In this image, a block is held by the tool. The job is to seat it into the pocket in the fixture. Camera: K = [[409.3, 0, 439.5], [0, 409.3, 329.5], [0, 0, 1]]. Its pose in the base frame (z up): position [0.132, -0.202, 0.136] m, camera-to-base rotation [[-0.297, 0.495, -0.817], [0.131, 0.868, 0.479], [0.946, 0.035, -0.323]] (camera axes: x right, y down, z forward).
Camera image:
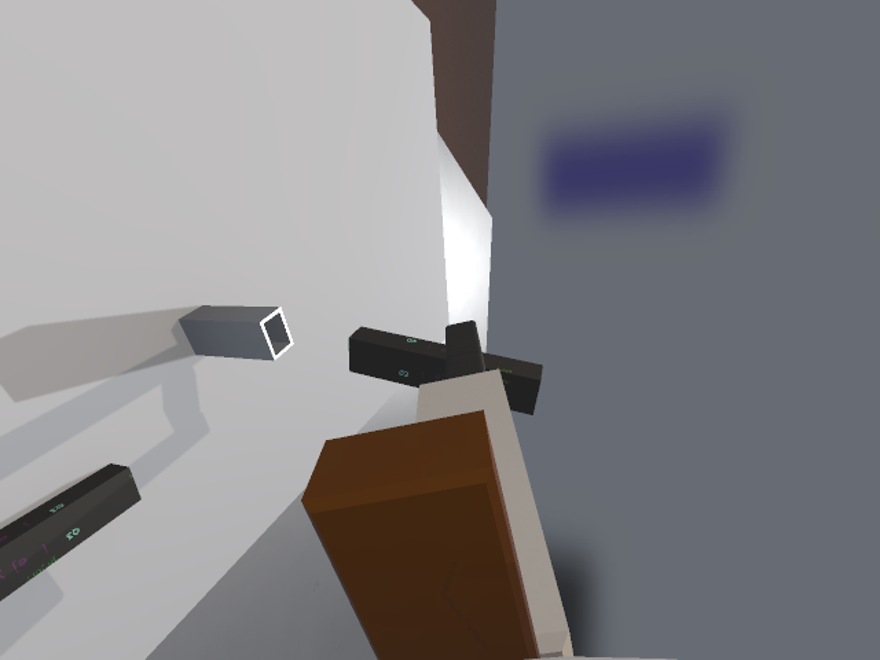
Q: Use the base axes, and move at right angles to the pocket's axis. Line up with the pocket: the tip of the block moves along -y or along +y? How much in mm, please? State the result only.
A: -y, 2 mm

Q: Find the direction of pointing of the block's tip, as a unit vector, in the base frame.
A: [0.01, -0.19, -0.98]

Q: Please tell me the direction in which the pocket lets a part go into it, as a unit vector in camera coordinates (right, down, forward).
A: [-0.95, -0.03, 0.32]

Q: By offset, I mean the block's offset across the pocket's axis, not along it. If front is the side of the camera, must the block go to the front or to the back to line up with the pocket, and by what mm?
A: To the back, 4 mm.

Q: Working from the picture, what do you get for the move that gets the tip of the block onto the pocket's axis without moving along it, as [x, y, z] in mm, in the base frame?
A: [-5.4, -1.5, 0.0]

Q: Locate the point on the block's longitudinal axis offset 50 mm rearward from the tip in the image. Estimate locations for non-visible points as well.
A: [490, 379]

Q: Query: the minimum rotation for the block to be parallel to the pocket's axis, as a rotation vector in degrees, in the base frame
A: [11, 1, 0]

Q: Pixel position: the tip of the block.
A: [354, 348]

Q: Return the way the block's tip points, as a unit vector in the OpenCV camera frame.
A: [-0.96, -0.20, 0.21]

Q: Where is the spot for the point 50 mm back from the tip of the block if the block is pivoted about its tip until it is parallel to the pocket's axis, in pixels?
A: [490, 356]

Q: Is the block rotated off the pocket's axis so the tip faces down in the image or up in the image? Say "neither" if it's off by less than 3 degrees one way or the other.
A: up

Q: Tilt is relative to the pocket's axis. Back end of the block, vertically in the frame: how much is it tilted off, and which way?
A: 9.0°, down

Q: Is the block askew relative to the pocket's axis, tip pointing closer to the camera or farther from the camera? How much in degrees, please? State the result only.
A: closer, 6.8 degrees

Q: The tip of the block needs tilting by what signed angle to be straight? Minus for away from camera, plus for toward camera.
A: -6.8°

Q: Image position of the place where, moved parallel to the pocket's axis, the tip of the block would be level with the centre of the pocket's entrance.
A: [270, 343]

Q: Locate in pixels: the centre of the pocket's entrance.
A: [277, 333]

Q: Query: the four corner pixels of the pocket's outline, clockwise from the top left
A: [263, 323], [279, 311], [290, 342], [275, 355]
